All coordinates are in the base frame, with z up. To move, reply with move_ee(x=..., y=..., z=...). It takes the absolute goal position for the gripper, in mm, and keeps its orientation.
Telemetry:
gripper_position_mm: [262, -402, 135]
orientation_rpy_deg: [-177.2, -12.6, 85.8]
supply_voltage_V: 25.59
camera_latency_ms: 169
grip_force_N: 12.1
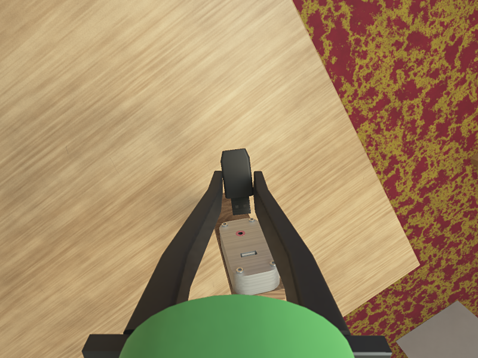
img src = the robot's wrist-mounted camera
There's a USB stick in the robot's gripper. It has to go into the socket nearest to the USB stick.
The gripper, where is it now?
[262, -402, 135]
